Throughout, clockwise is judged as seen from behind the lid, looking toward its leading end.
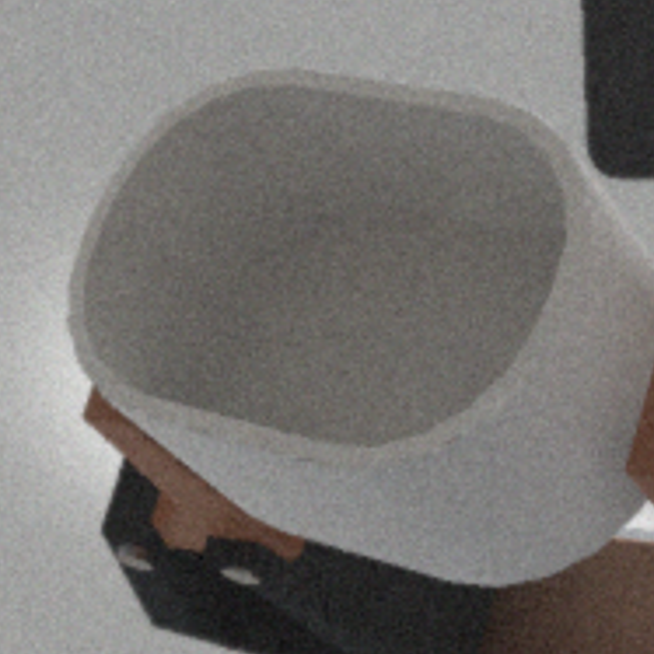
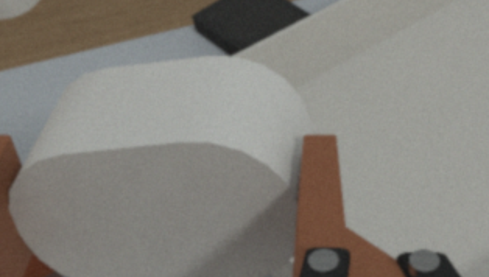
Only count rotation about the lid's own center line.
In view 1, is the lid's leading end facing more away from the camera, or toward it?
toward
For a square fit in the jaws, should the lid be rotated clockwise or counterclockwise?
clockwise
